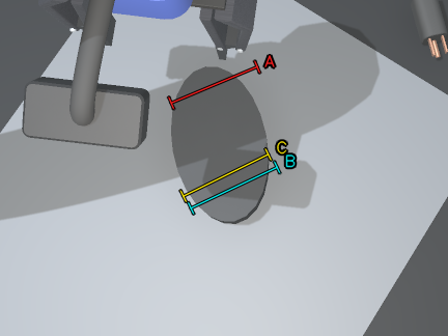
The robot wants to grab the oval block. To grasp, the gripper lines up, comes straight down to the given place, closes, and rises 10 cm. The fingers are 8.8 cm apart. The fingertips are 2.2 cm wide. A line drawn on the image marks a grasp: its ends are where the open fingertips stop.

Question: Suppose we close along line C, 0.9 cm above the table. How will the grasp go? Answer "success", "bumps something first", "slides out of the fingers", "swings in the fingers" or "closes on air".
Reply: bumps something first
